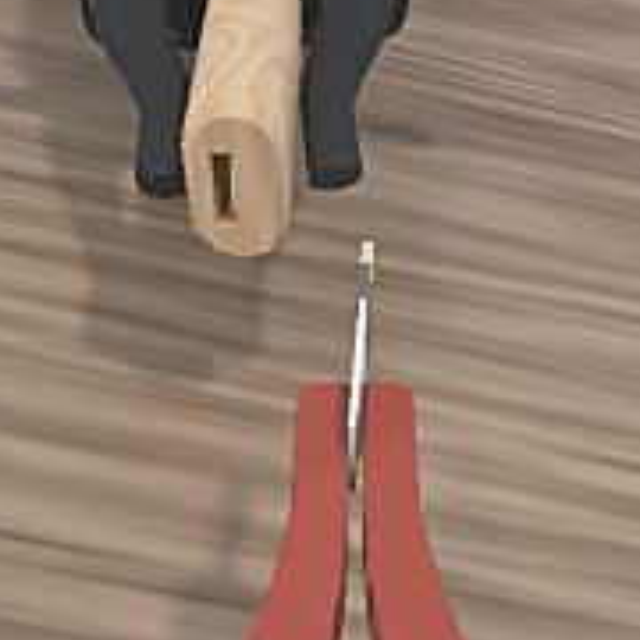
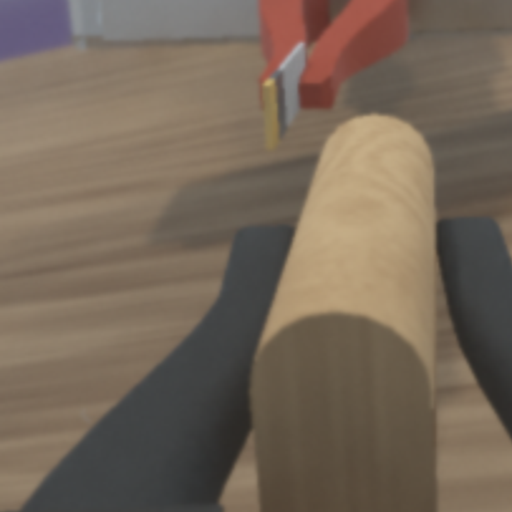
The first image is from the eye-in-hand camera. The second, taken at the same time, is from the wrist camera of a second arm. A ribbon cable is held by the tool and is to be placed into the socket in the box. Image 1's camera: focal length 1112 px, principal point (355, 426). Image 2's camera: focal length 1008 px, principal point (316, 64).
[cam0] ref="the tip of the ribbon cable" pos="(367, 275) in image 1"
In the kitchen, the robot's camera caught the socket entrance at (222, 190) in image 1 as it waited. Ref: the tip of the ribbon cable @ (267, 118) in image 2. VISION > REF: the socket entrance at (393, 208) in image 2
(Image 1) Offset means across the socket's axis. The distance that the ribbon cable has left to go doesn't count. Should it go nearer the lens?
No

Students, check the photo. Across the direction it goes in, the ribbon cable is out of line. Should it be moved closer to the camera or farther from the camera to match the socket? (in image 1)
Farther

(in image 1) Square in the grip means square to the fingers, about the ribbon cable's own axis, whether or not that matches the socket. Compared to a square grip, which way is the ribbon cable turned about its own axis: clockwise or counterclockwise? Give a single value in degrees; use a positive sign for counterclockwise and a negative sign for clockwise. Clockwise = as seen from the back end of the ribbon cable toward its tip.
0

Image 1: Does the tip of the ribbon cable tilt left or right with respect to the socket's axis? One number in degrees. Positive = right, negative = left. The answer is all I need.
4

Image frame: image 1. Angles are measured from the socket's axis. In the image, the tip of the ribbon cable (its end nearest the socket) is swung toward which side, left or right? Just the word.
right

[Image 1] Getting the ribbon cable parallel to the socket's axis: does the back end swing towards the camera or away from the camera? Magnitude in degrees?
0°
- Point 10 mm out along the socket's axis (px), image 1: (216, 235)
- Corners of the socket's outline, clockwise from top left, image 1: (210, 155), (228, 155), (234, 224), (217, 224)
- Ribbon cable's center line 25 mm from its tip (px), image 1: (354, 429)
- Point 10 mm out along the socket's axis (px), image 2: (396, 180)
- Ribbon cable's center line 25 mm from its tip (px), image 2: (299, 76)
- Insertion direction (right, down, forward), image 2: [-0.11, 0.25, -0.96]
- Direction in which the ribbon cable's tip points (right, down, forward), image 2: [-0.17, 0.24, -0.95]
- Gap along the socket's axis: 24.2 mm
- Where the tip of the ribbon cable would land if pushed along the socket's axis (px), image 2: (237, 174)
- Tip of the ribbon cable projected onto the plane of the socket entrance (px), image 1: (366, 160)
